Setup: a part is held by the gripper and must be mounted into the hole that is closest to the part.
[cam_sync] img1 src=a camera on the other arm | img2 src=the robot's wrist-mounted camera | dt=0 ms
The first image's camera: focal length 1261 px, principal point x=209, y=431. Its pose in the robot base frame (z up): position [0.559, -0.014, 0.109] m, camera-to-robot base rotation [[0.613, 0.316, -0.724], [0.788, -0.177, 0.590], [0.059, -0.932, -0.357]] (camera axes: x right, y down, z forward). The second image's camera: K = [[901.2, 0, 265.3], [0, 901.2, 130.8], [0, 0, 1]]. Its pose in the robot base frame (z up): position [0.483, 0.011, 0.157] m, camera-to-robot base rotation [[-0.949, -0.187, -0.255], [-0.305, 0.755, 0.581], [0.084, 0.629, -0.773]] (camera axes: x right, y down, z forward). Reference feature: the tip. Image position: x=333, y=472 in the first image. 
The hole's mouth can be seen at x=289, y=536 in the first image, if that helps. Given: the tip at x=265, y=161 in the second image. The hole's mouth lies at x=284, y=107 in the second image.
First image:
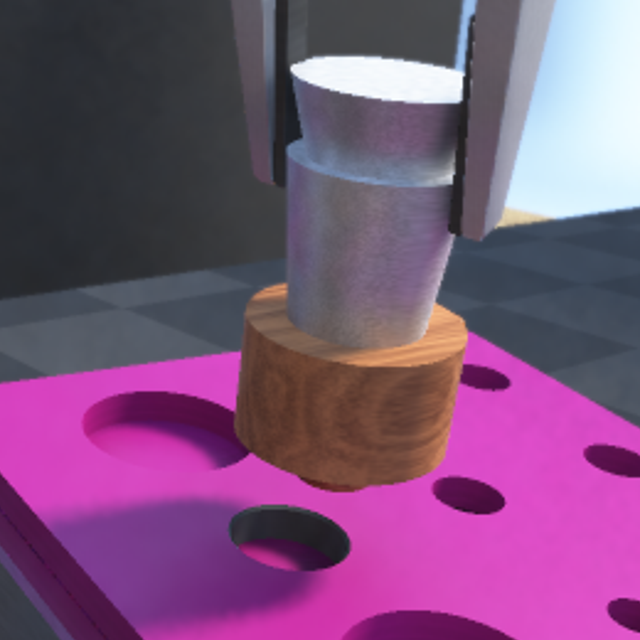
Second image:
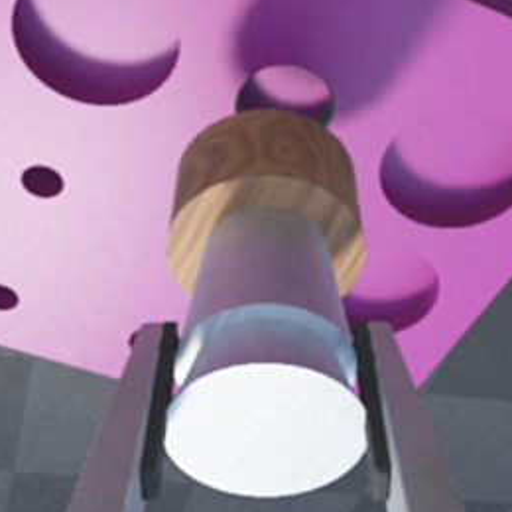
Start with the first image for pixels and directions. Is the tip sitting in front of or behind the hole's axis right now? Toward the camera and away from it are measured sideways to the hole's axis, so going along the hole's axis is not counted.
Behind

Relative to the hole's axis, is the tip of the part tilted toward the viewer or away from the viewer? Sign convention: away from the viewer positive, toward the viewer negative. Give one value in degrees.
+0.9

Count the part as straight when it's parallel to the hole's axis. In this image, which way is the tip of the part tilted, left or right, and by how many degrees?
Right, 2.2 degrees

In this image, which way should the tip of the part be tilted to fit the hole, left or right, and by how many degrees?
Left, 2.2 degrees

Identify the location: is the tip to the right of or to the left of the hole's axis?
Right
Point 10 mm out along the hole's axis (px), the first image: x=300, y=475
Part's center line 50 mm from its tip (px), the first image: x=385, y=116
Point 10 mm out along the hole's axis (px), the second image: x=284, y=141
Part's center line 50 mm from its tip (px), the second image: x=265, y=402
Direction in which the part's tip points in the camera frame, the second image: [0.00, -0.57, 0.82]
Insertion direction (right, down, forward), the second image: [0.03, -0.59, 0.81]
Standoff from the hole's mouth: 10.3 mm
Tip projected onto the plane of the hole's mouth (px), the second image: x=267, y=126
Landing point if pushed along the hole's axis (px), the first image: x=322, y=533

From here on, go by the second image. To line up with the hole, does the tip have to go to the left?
No

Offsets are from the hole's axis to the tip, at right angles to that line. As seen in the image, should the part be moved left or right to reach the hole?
Right
